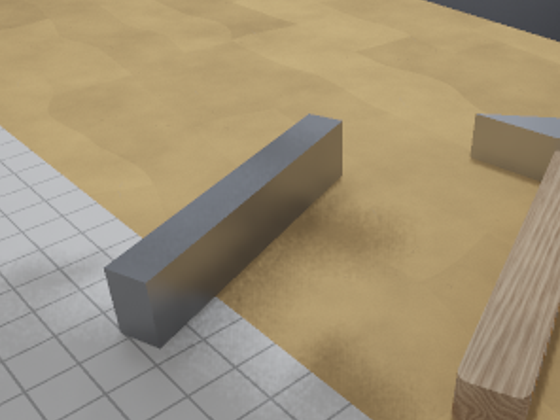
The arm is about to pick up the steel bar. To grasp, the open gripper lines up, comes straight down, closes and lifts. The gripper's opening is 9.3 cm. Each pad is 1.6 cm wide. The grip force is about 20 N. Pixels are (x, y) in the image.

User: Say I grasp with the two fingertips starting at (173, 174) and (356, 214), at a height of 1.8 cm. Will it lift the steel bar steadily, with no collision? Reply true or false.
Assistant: true
